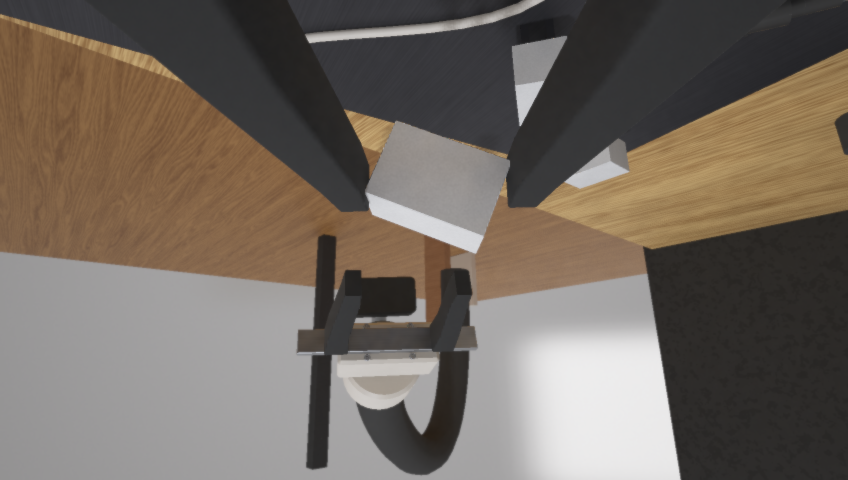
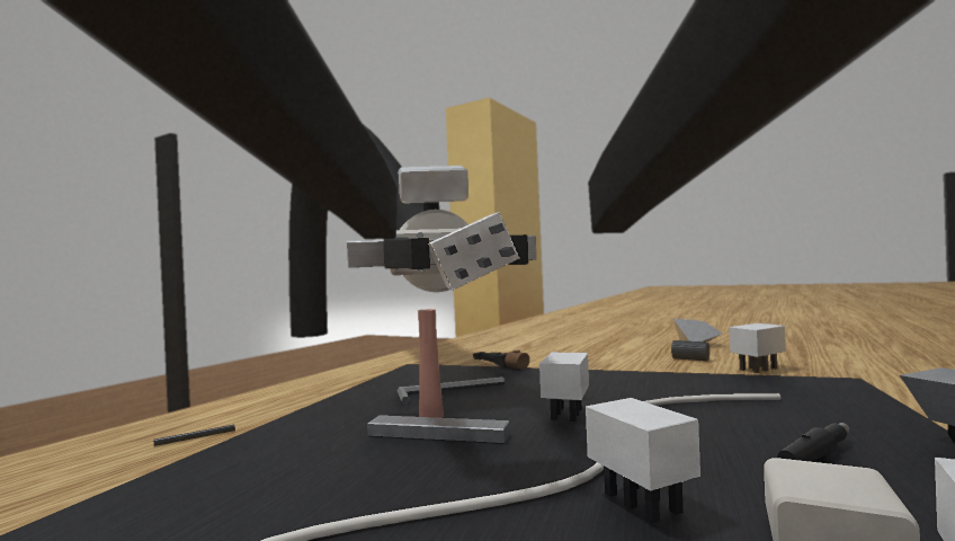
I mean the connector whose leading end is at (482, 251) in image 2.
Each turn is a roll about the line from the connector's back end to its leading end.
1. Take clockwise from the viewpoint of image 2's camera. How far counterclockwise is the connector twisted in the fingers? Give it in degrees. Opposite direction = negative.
23

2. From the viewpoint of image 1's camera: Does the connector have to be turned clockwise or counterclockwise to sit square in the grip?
Counterclockwise

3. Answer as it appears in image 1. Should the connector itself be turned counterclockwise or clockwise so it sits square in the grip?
Counterclockwise

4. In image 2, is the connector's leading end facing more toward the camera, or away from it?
Toward

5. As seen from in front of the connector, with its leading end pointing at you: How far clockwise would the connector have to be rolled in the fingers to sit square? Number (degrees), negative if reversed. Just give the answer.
23
